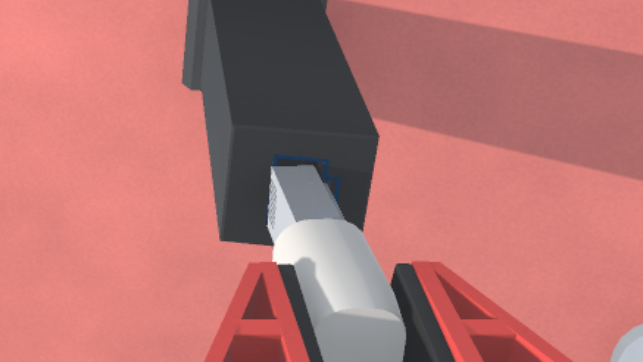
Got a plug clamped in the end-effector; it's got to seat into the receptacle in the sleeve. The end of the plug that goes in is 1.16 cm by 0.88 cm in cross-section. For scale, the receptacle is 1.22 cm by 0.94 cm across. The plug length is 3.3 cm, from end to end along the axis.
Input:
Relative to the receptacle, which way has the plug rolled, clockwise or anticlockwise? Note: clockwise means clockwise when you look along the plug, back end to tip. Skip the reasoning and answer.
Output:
Anticlockwise

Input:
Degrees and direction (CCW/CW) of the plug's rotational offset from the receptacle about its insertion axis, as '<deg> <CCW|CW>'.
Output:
2 CCW

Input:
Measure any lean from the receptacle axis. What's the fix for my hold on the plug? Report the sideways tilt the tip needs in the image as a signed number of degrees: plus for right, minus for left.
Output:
6°

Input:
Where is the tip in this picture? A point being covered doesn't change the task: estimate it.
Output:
(289, 195)

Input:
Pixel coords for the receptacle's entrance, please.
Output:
(296, 192)

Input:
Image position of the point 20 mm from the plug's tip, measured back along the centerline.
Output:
(327, 281)

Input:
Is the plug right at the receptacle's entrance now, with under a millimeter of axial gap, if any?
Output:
Yes

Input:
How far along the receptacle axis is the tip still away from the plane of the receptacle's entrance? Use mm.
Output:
0.8 mm

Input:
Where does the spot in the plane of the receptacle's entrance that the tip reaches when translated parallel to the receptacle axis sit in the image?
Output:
(289, 192)

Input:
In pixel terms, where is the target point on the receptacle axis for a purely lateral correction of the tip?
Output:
(297, 194)
